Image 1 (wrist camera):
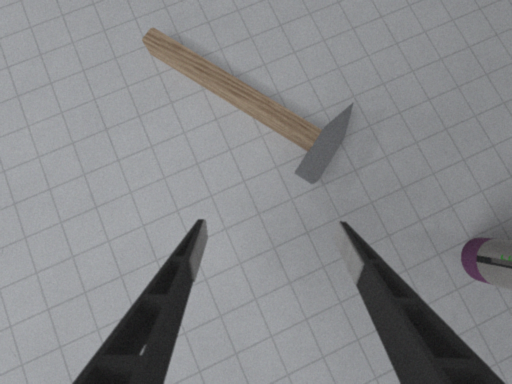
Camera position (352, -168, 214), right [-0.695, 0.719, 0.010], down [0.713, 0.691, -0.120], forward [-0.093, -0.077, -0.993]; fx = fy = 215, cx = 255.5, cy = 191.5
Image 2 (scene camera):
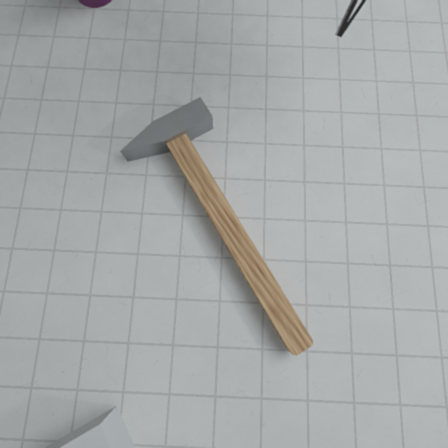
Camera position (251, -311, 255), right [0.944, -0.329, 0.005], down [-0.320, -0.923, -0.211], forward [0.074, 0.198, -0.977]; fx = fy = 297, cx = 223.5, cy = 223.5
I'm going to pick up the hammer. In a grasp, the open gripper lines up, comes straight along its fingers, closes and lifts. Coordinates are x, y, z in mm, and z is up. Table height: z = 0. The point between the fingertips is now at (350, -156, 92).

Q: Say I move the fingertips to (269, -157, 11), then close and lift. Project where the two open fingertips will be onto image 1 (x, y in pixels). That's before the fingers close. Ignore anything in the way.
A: (284, 162) and (358, 164)

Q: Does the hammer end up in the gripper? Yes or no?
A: Yes

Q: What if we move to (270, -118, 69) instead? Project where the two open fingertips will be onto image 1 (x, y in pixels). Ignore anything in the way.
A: (336, 181) and (440, 183)

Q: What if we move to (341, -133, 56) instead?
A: (248, 239) and (347, 241)

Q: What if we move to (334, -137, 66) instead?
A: (251, 230) and (357, 231)

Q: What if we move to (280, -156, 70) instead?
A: (286, 153) and (390, 155)

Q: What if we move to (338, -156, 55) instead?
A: (229, 214) and (326, 216)

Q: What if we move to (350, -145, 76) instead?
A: (224, 239) and (338, 241)

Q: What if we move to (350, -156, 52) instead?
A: (218, 226) and (315, 227)

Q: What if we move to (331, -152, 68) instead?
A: (238, 211) and (344, 213)
